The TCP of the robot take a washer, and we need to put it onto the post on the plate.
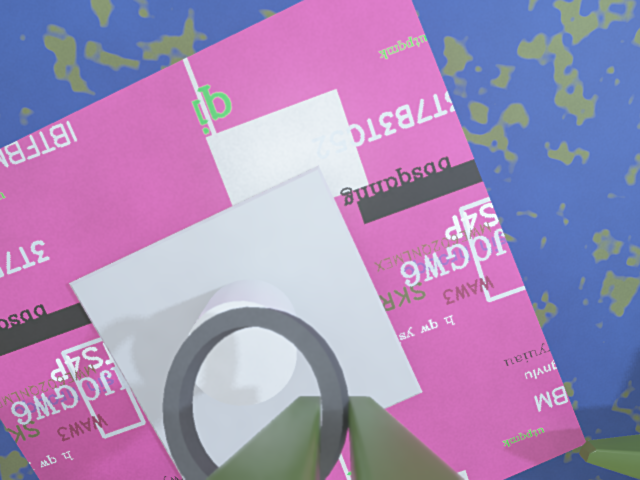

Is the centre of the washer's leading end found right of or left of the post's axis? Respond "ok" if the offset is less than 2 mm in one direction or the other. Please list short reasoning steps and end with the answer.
Leading end at [258, 403], post at [241, 354]
Gap along the axis ≈ 18.1 mm
Pushed straight on, it lands at [265, 362]
Its miss has a component of 24.8 px right
Scale that way ≈ 4.53 px/mm
Offset = 24.8 / 4.53 = 5.5 mm
Answer: right

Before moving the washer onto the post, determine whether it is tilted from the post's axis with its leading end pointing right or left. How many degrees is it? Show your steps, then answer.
Leading end at [258, 403]
10 mm back along its center line: [230, 412]
If it were straight, that would be at [252, 435]
The difference has a component of 26.2 px left
At about 6.14 px/mm, that's 26.2 / 6.14 = 4.3 mm
Its back end leans asin(4.3 / 10) = 25° that way, so its leading end points right
Answer: 25 deg right

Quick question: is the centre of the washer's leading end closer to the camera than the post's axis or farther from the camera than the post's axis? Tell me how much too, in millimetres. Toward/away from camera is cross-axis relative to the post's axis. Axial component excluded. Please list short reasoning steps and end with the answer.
Leading end at [258, 403], post at [241, 354]
Gap along the axis ≈ 18.1 mm
Pushed straight on, it lands at [265, 362]
Its miss has a component of 2.4 px farther from the camera
Scale that way ≈ 4.27 px/mm
Offset = 2.4 / 4.27 = 0.6 mm
Answer: 0.6 mm farther

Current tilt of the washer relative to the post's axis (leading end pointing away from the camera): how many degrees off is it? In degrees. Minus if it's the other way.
15

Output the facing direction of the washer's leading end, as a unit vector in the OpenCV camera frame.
[0.33, 0.17, 0.93]
